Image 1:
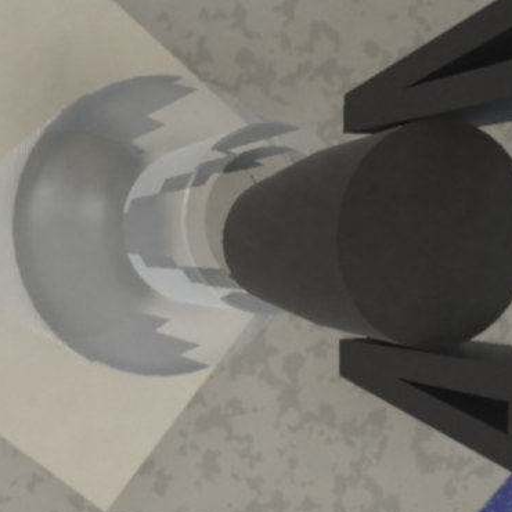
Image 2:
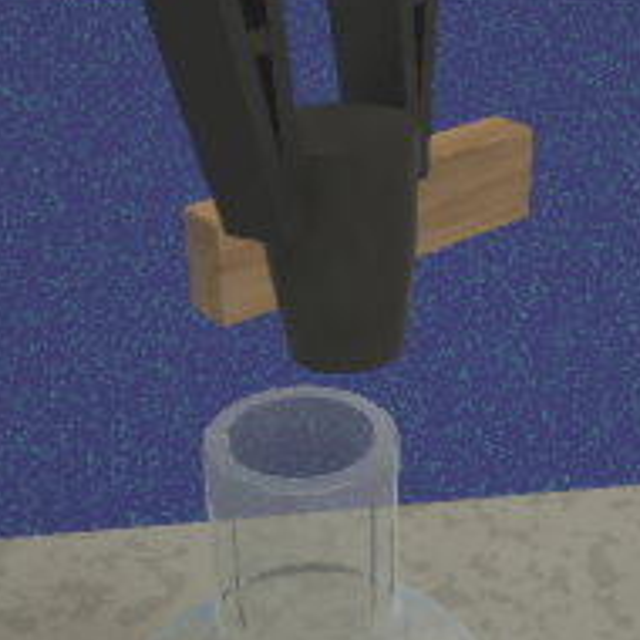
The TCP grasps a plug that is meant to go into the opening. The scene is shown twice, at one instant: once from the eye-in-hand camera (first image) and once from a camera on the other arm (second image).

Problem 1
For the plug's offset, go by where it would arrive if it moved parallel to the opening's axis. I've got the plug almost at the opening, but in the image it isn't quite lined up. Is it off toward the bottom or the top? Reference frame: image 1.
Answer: bottom

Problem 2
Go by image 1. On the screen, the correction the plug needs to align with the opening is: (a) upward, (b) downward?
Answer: (a) upward

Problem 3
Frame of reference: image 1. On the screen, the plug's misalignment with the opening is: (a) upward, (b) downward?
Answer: (b) downward

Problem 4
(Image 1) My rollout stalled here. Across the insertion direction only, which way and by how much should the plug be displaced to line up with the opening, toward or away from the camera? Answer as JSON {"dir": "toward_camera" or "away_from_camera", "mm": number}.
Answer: {"dir": "away_from_camera", "mm": 5}

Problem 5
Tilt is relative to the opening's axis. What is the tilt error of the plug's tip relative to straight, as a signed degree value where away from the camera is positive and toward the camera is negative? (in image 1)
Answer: -2.4°

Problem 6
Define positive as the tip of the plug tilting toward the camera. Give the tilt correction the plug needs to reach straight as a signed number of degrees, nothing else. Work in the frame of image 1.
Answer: -2.4

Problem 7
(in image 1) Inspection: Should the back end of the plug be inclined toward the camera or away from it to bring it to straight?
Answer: The back end should be inclined 2.4° toward the camera.
